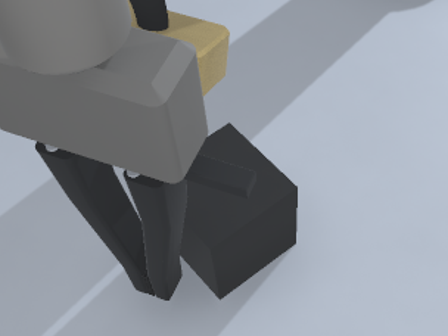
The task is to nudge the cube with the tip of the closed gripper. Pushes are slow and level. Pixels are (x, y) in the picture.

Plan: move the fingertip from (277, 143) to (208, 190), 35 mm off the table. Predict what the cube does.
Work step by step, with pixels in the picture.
In the picture, it goes mostly left.
The center of mass is at (224, 212). Projected to the push's height, it's at (223, 204).
The push's line passes above the center of mass.
Pushing left, above the center of mass, turns it counterclockwise.
Answer: It slides, and turns counterclockwise by about 35° (seen from above).
